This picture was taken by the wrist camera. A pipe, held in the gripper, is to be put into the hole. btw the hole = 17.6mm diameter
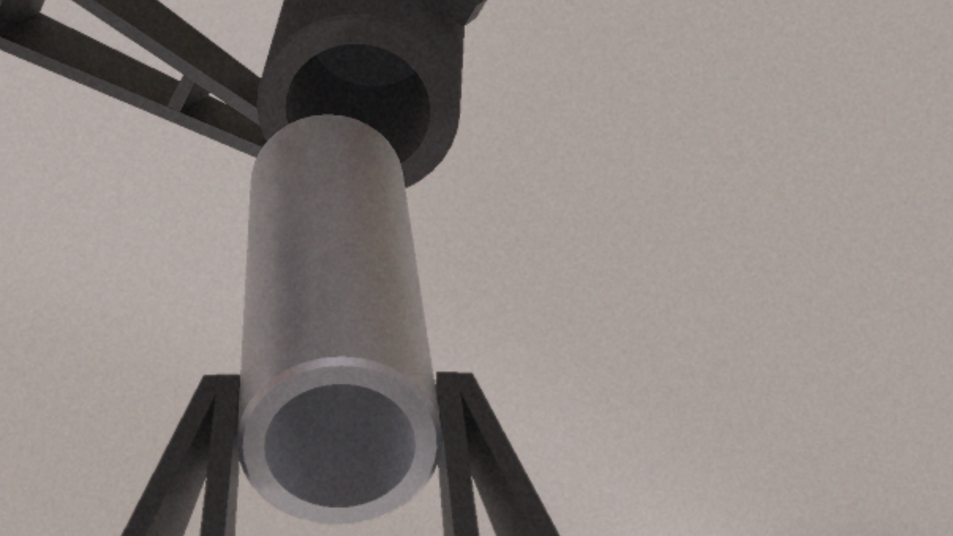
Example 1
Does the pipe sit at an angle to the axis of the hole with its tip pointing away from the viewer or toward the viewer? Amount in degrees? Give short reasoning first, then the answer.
Tip at (327, 186)
30 mm back along its center line: (333, 324)
If it were straight, that would be at (296, 347)
The difference has a component of 26.7 px toward the viewer
At about 8.51 px/mm, that's 26.7 / 8.51 = 3.1 mm
Its rear end leans asin(3.1 / 30) = 6° that way, so its tip points away from the viewer
So: 6° away

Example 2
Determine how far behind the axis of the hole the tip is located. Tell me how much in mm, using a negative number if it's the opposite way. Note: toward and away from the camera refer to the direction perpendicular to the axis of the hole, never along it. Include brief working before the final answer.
Tip at (327, 186), hole at (357, 111)
Gap along the axis ≈ 19.0 mm
Pushed straight in, it lands at (342, 106)
Its miss has a component of 2.0 px toward the viewer
Scale that way ≈ 7.41 px/mm
Offset = 2.0 / 7.41 = 0.3 mm
So: -0.3

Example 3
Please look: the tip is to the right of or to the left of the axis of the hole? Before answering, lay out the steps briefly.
Tip at (327, 186), hole at (357, 111)
Gap along the axis ≈ 19.0 mm
Pushed straight in, it lands at (342, 106)
Its miss has a component of 16.2 px to the left
Scale that way ≈ 8.25 px/mm
Offset = 16.2 / 8.25 = 2.0 mm
So: left
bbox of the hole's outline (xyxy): [286, 44, 430, 174]
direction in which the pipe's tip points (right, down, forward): [-0.01, -0.53, 0.85]
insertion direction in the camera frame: [0.11, -0.60, 0.79]
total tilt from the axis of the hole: 8°
